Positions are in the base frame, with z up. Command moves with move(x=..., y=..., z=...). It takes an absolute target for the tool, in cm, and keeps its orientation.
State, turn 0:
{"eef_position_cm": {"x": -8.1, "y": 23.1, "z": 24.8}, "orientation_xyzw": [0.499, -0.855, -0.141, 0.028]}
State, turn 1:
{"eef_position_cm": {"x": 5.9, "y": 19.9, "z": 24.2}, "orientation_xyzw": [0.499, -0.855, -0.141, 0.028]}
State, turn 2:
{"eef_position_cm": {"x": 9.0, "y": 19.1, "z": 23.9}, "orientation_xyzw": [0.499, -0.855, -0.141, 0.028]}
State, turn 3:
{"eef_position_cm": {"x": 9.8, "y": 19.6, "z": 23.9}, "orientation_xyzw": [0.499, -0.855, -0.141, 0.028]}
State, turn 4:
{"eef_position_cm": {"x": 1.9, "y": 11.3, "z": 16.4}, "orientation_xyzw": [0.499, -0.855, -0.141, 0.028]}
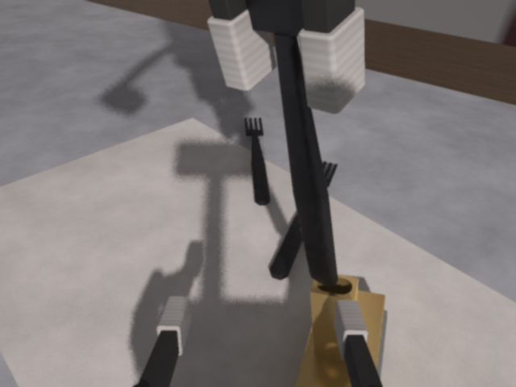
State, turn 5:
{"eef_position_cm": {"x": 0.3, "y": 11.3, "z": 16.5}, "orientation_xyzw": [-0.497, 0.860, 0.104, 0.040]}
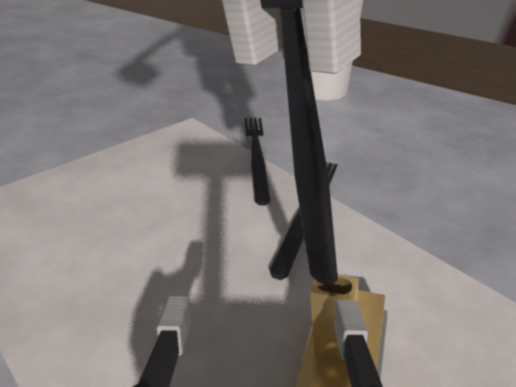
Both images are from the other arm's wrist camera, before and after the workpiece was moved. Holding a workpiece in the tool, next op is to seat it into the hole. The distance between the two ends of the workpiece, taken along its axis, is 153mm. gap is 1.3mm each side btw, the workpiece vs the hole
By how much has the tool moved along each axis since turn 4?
{"x": -1.6, "y": 0.0, "z": 0.1}
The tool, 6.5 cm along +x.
move(x=6.8, y=11.3, z=16.5)
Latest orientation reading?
[-0.497, 0.860, 0.104, 0.040]
